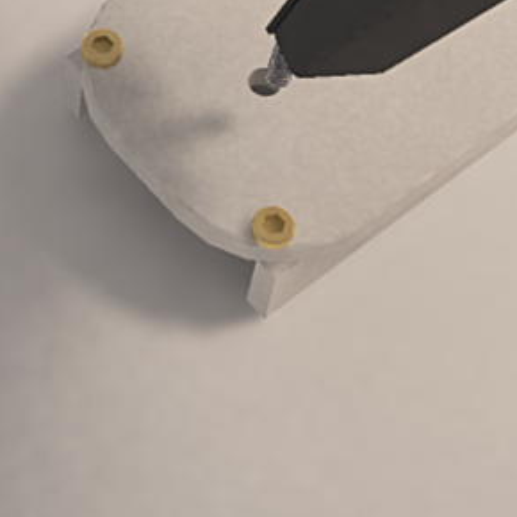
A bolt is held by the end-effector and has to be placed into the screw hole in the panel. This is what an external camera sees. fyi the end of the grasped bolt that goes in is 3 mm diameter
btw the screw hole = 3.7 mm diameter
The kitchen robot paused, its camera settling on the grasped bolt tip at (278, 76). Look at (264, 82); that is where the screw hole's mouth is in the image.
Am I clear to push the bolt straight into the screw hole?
No. Tilt the bolt's tail end 3° left, pivoting on its lower end. Shift the bolt 0.13 cm left and 0.35 cm to the far side. Then slide it straight in.
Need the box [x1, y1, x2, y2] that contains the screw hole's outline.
[247, 67, 282, 96]
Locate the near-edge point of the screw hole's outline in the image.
(261, 96)
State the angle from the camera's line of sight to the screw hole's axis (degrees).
32
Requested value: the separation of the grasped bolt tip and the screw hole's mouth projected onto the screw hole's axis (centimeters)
0.73
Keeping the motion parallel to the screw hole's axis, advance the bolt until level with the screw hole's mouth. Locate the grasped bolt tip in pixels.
(270, 111)
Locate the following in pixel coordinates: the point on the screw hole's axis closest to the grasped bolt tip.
(273, 46)
